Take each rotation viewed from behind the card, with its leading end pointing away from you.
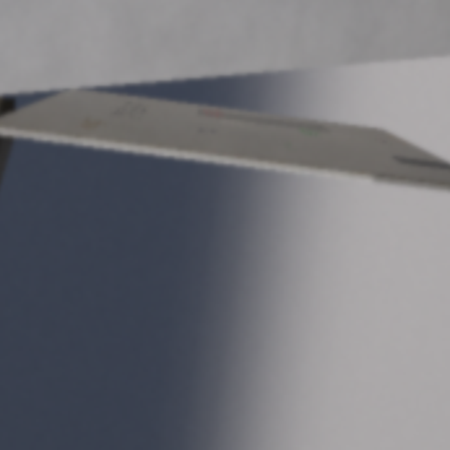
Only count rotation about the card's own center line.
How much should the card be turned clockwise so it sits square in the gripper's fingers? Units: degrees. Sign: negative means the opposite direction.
-7.1
